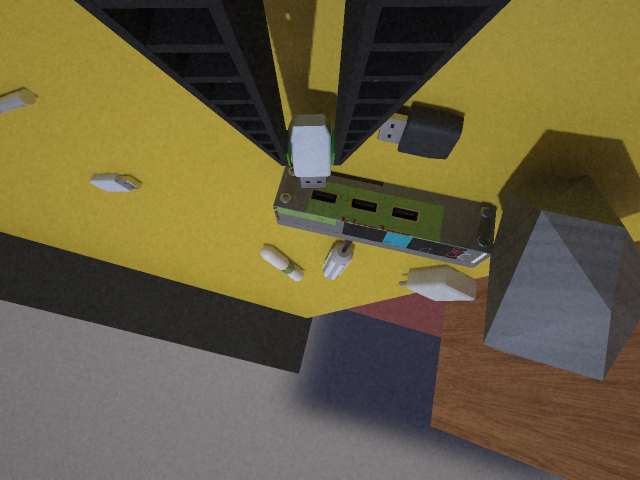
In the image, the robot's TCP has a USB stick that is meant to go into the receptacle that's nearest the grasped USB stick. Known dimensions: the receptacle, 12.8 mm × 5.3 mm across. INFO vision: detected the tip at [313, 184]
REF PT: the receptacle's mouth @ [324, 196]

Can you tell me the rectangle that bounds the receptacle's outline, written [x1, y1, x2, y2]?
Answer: [310, 189, 337, 203]

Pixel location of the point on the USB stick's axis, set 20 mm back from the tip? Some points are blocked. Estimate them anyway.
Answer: [312, 160]

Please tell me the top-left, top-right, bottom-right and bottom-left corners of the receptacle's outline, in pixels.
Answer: [313, 189], [337, 194], [335, 203], [310, 198]

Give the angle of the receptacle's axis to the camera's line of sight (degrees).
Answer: 26.4 degrees

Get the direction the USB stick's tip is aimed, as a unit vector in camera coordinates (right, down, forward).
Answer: [0.03, 0.36, 0.93]

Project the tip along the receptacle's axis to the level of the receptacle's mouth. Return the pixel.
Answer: [314, 195]

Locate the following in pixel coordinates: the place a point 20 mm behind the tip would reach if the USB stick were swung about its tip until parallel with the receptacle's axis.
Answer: [313, 161]

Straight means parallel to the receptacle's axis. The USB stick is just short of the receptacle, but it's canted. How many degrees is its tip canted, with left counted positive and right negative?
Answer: -1.5°

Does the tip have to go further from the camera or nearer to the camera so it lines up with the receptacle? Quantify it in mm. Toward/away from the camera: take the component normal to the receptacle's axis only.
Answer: Nearer, 0.5 mm

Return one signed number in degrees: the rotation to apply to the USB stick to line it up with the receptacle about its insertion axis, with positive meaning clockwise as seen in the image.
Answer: 14.0

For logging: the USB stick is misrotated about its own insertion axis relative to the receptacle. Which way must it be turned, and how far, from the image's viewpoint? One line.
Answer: clockwise 14.0 degrees

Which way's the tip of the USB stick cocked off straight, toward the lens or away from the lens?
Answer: Toward

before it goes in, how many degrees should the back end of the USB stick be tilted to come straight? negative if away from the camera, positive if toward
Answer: +1.7°

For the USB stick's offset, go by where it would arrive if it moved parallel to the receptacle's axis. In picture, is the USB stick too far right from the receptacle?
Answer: No

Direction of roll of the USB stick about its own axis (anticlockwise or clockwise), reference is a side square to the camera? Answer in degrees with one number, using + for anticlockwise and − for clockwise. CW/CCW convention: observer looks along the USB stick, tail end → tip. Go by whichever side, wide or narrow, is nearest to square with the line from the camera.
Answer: -4.0

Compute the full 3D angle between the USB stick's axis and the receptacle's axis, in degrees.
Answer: 2.3 degrees
